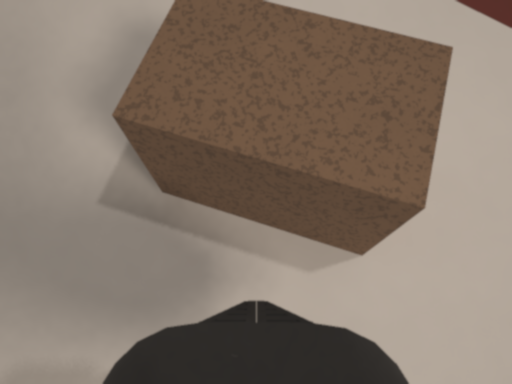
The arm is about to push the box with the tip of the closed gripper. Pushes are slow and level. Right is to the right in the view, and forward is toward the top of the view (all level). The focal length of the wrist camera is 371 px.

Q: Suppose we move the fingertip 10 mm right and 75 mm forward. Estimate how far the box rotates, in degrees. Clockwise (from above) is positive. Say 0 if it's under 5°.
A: 0

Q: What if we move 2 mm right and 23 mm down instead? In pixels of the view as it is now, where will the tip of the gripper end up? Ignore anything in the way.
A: (260, 321)

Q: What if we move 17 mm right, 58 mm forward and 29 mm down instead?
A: (289, 200)

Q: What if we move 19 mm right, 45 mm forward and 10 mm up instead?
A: (305, 195)
